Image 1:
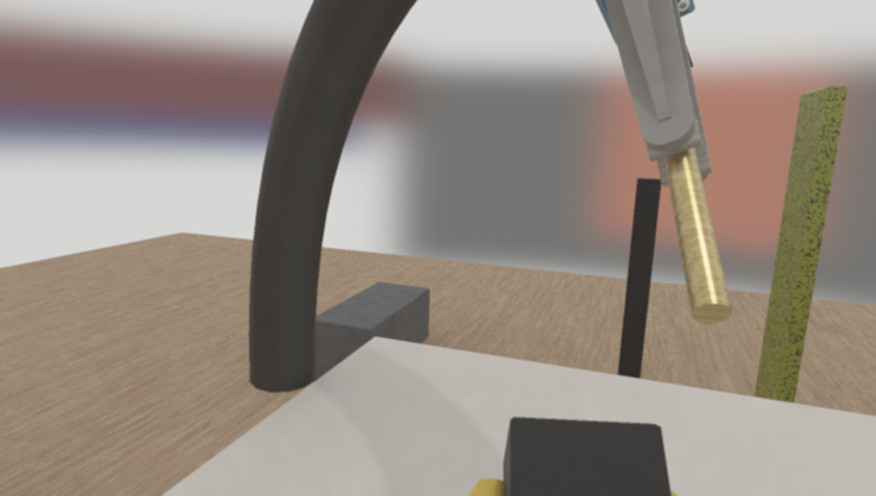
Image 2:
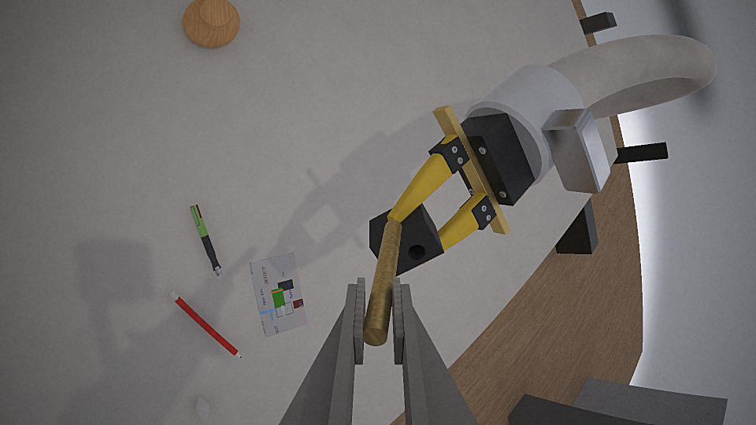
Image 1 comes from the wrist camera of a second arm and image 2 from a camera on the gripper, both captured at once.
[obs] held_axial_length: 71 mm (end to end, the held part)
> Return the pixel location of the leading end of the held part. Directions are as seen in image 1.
(711, 313)
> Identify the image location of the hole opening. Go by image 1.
(553, 437)
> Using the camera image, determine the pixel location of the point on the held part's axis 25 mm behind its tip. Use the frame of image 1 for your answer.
(693, 225)
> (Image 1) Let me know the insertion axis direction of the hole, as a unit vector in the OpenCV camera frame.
[-0.07, 0.84, -0.54]
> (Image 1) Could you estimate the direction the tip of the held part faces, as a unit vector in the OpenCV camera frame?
[-0.14, 0.77, -0.63]
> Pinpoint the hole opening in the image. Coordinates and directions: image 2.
(416, 252)
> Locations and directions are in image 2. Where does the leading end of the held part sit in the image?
(393, 227)
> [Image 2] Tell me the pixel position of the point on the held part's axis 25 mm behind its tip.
(388, 256)
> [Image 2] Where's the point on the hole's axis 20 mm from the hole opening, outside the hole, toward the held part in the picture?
(420, 272)
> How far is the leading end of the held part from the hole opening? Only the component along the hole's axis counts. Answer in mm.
26.7 mm
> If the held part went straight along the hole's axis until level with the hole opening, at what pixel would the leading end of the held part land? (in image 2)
(390, 203)
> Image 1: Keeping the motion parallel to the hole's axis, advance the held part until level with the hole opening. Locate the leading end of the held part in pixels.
(740, 444)
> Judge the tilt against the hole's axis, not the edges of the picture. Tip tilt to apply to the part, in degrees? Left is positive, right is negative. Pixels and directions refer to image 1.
-2°
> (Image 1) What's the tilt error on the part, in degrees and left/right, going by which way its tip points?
2° left
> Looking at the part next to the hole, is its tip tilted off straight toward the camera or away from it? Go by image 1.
Its tip is tilted off toward the camera.
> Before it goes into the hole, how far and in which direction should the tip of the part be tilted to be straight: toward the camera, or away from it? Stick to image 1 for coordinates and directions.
7° away from the camera
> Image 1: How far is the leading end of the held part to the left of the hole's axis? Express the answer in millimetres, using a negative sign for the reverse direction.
-33.2
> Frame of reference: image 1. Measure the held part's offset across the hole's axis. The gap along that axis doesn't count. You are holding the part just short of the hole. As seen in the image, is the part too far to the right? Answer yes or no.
Yes
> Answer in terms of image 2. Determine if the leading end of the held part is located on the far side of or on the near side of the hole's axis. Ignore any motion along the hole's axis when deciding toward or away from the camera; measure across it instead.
near side
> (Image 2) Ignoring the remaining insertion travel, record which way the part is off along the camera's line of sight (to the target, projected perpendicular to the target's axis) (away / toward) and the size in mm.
Toward, 32.6 mm
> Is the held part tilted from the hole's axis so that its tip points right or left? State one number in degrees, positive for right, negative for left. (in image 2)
8
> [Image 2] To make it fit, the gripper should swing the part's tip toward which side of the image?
Left
